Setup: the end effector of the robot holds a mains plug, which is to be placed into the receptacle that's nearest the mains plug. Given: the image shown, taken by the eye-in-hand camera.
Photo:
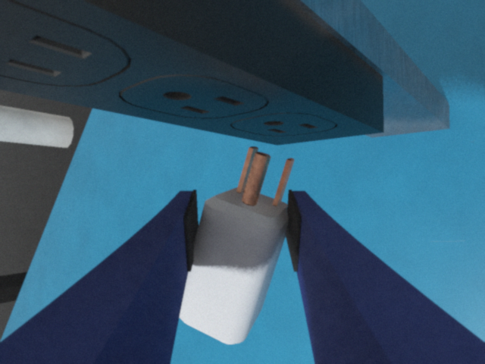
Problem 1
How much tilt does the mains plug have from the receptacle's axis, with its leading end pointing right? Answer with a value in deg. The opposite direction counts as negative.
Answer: 17
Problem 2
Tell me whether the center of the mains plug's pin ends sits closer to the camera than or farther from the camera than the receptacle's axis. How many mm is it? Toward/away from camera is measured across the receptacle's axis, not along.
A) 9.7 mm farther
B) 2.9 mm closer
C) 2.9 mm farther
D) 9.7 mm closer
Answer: D
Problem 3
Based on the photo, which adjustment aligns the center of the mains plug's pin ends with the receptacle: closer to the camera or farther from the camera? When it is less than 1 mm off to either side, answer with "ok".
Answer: farther
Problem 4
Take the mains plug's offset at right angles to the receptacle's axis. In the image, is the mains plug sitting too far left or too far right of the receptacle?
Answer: Left
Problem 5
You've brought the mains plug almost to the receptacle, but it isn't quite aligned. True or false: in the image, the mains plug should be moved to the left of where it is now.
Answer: False
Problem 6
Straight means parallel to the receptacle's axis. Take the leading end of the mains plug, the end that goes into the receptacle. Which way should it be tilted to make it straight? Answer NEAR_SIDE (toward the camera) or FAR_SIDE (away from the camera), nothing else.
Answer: FAR_SIDE
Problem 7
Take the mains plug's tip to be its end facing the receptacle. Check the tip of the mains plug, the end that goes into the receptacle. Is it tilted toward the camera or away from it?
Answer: Toward the camera
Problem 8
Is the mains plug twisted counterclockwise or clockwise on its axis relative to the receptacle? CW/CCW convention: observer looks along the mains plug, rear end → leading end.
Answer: clockwise
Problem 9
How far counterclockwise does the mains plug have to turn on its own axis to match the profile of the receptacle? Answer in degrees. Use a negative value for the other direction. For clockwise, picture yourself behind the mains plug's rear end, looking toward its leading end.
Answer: 24
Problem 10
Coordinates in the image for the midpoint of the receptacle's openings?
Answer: (283, 126)
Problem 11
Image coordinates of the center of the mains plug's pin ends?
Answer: (268, 152)
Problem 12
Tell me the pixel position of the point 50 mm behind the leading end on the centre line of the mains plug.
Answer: (225, 295)
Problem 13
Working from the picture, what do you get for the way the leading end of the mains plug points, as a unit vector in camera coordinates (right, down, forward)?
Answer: [0.27, -0.94, -0.20]
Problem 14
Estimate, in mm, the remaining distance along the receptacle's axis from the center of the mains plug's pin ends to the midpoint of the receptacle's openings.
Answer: 10.2 mm
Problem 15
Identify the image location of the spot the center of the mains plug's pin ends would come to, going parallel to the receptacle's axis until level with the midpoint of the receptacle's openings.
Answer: (268, 120)
